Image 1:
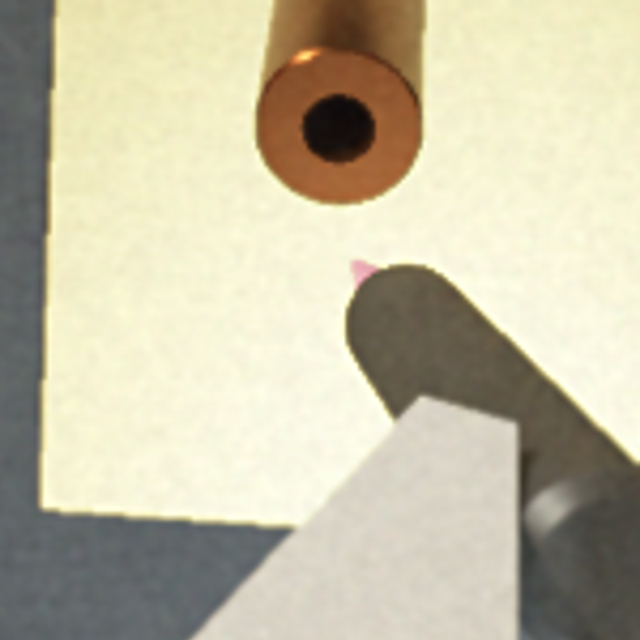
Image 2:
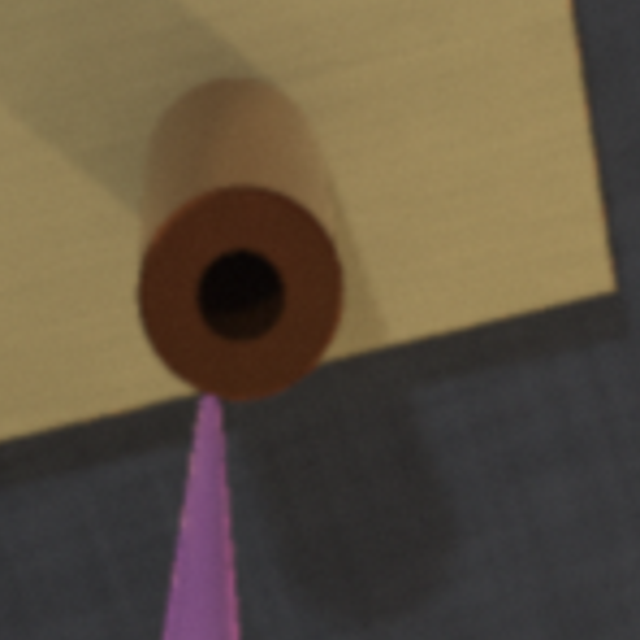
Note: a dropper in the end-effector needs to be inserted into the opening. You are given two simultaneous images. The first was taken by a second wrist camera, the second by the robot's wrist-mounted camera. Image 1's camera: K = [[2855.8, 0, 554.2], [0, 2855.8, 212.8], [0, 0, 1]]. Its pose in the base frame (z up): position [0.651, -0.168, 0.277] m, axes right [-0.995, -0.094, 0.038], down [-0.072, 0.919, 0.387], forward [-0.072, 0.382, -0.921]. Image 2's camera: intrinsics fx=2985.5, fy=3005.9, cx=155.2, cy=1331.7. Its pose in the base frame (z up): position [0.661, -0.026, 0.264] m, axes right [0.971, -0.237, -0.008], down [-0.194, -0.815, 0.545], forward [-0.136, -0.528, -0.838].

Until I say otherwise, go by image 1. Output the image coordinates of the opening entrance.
(338, 129)

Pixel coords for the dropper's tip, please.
(356, 264)

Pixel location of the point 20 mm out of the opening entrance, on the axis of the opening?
(330, 219)

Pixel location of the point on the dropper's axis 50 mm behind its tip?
(436, 362)

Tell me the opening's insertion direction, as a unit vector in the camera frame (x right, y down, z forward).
[-0.04, -0.39, 0.92]

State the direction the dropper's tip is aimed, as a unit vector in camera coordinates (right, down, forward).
[-0.16, -0.10, 0.98]

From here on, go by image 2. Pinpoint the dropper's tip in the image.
(210, 402)

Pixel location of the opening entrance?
(240, 295)

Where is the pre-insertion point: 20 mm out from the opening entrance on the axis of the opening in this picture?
(245, 375)

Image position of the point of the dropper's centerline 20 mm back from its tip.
(202, 604)

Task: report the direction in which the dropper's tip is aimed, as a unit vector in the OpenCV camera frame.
[0.03, -0.78, 0.62]

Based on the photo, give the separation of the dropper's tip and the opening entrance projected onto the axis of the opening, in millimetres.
26.8 mm

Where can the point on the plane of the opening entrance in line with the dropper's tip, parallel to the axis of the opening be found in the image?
(207, 293)

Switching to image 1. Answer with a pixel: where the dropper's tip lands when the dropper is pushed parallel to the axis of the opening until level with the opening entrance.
(364, 138)

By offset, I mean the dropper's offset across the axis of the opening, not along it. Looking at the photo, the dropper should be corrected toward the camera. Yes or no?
Yes

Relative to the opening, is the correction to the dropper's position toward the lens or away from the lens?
Toward the lens

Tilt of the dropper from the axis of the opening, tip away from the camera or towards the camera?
away

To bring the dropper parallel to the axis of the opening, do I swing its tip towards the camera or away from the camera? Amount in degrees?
towards, 17°

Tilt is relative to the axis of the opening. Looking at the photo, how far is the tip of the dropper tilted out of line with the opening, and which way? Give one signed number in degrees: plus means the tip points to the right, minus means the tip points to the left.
-6°

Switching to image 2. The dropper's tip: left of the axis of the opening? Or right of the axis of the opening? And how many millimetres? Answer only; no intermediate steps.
left, 2.4 mm

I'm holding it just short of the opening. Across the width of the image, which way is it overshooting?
To the left.
